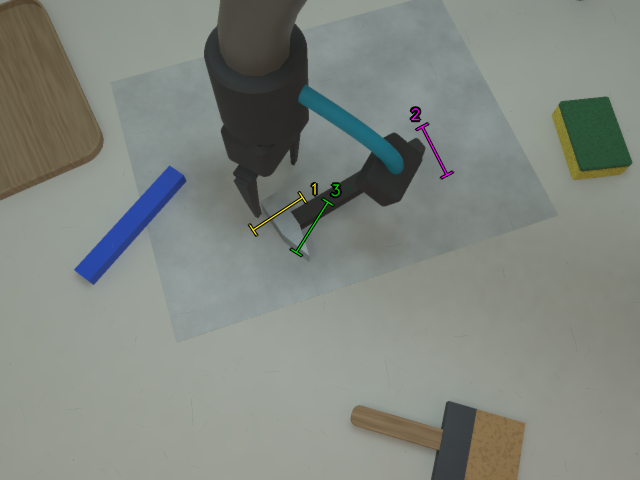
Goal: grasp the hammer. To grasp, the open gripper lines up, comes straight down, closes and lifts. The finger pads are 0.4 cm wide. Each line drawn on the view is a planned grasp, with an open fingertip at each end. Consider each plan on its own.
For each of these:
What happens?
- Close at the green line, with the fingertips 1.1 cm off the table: A finger hits the hammer on the way in.
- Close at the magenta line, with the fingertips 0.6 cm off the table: The fingers miss it, and close on air.
